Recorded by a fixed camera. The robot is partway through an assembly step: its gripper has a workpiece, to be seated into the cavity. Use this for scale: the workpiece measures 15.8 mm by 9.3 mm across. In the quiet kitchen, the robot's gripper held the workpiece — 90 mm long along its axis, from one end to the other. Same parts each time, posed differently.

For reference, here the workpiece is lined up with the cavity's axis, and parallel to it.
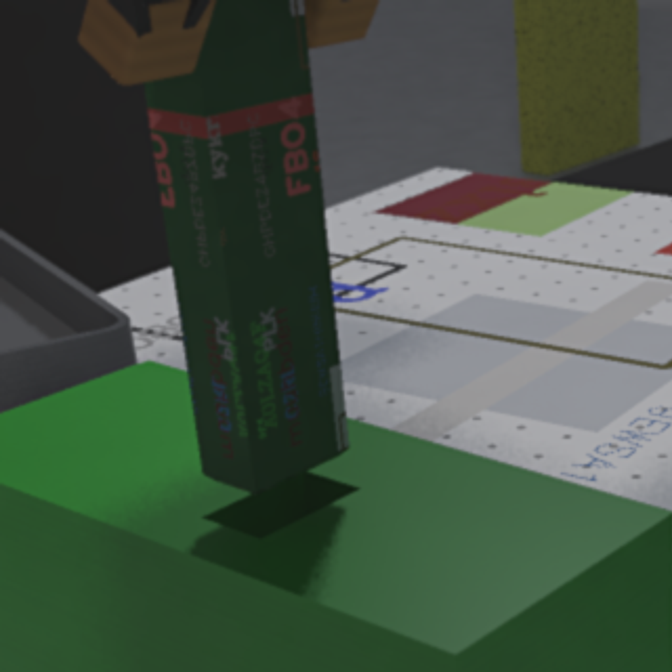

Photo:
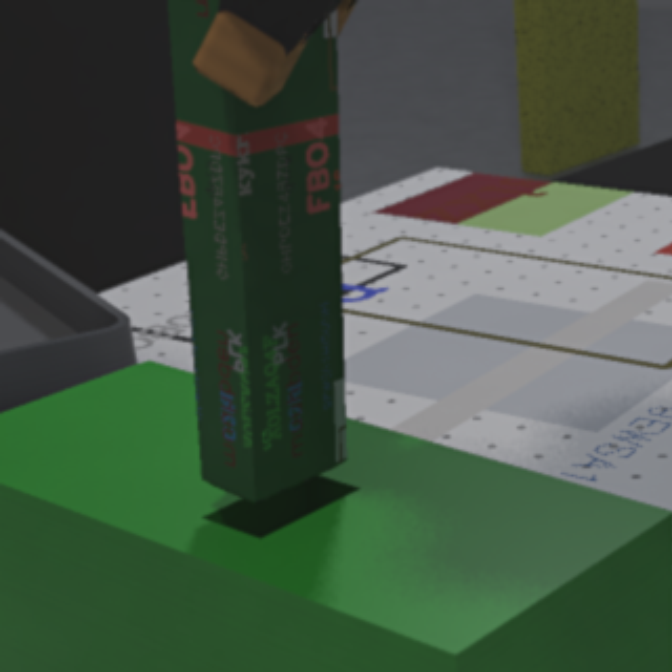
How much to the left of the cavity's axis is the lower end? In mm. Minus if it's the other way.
0.4
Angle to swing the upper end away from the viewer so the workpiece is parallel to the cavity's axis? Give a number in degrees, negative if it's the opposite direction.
2
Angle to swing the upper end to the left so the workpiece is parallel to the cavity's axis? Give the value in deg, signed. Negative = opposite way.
4
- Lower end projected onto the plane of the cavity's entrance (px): (278, 497)

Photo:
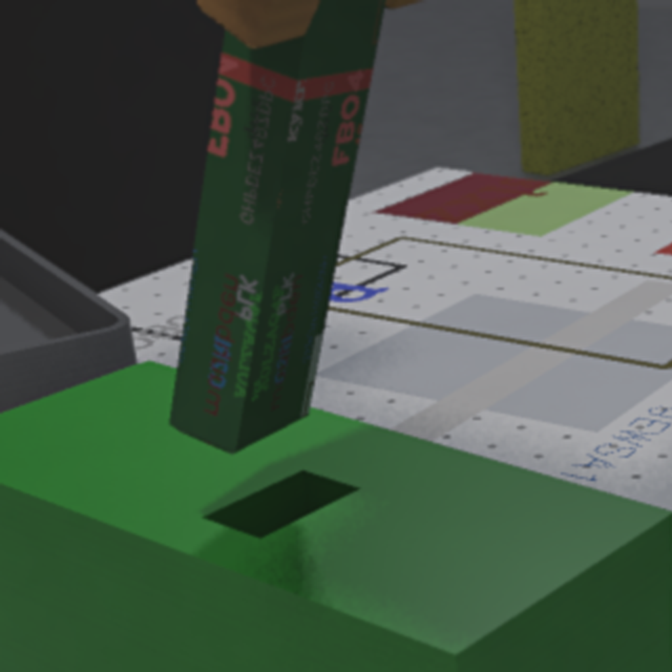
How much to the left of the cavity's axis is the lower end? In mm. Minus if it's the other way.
3.9
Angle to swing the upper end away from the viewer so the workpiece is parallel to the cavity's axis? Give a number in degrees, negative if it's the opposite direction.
5
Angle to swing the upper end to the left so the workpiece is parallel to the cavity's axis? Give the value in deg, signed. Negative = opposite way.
15
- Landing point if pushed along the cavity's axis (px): (250, 508)

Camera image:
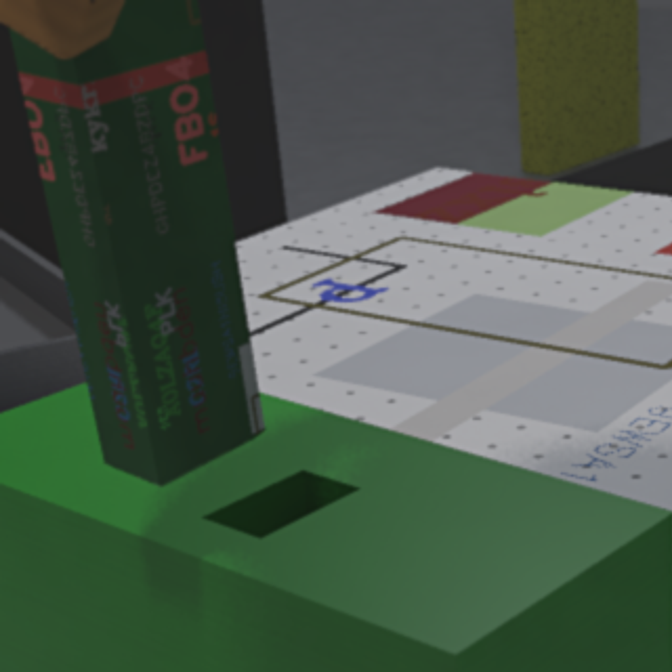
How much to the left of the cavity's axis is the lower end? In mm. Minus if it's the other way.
10.2
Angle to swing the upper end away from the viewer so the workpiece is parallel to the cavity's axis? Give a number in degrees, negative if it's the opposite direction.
4
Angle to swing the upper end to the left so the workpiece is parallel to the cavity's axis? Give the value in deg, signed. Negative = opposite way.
-2
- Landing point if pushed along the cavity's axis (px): (201, 545)

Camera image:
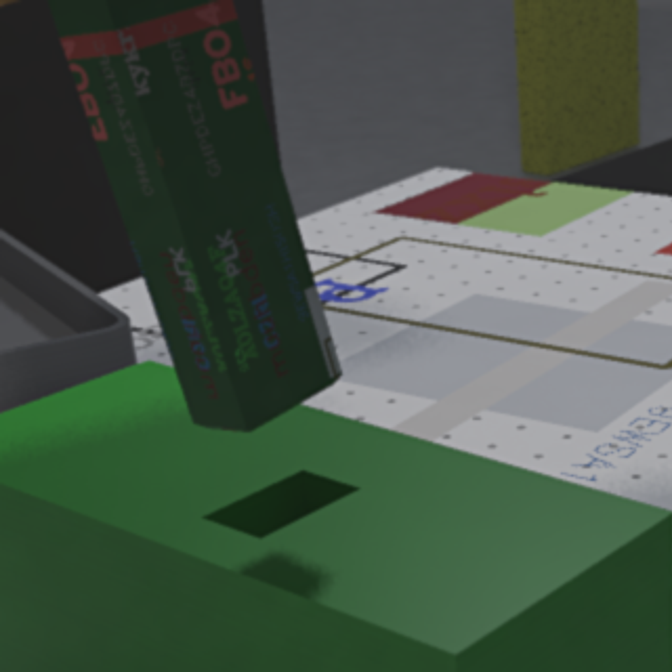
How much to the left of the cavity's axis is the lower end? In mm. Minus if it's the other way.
-0.1
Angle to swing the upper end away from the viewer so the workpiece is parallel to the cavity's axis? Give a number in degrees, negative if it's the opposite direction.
-3
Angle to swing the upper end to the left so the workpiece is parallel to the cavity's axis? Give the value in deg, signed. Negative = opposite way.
-10
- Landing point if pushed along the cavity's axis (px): (286, 522)
